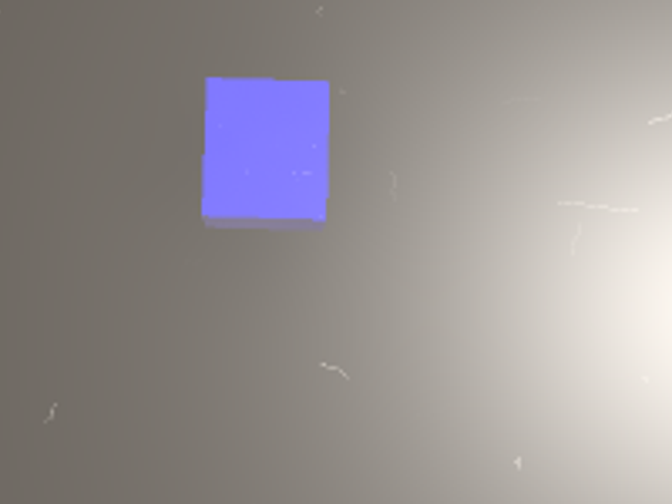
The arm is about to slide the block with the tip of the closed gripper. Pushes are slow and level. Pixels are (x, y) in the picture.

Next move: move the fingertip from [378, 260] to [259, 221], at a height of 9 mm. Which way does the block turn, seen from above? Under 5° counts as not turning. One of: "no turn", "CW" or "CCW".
CW
